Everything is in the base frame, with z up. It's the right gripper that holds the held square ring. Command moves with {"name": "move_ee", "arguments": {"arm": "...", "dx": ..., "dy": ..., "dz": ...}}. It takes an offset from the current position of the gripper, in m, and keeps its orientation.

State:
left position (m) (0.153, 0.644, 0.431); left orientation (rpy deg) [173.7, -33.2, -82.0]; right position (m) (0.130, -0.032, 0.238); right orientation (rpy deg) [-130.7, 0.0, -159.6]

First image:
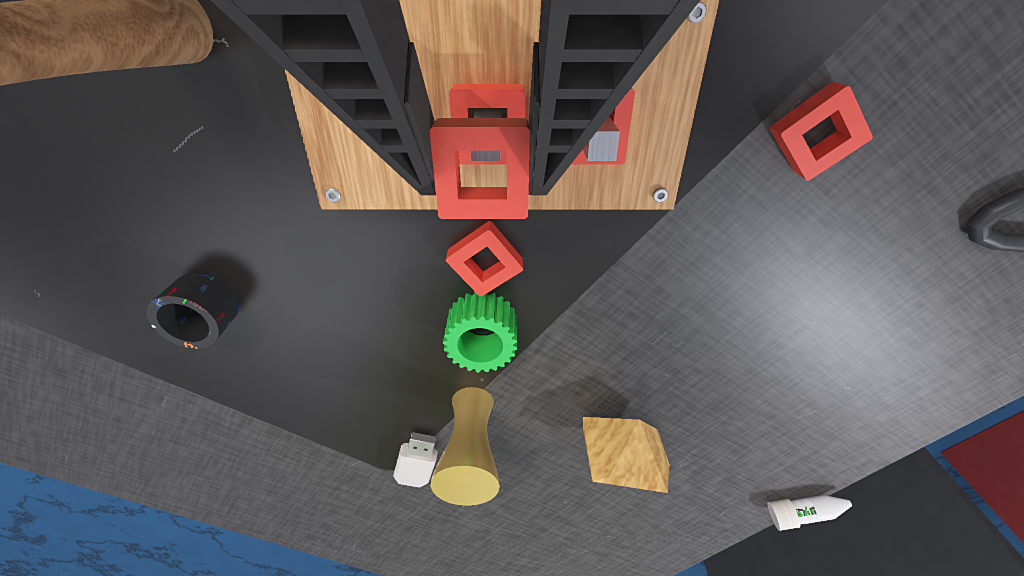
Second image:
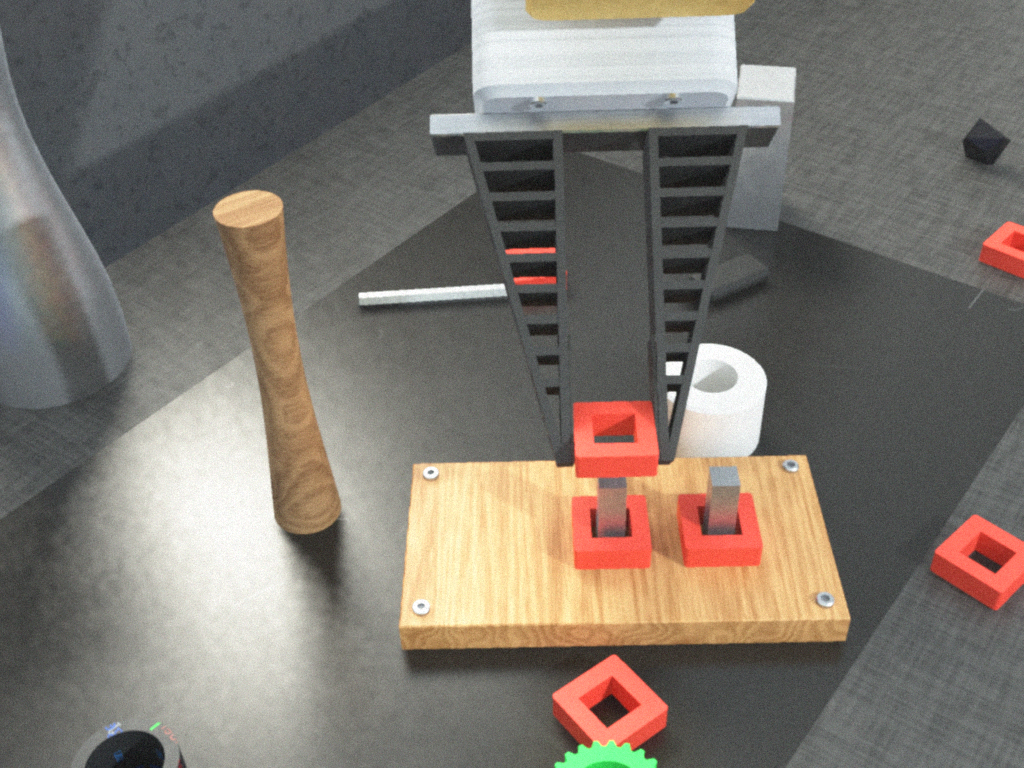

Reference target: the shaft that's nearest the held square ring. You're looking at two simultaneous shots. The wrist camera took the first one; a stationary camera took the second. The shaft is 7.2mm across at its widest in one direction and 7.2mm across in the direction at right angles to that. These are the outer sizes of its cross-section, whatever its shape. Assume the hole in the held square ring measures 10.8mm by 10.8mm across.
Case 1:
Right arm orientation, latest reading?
[-130.7, 0.0, -159.6]
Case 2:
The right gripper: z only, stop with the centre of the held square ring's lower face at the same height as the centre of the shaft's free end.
{"name": "move_ee", "arguments": {"arm": "right", "dx": 0.000, "dy": 0.000, "dz": -0.011}}
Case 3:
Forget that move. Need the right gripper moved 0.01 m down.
{"name": "move_ee", "arguments": {"arm": "right", "dx": 0.000, "dy": 0.000, "dz": -0.010}}
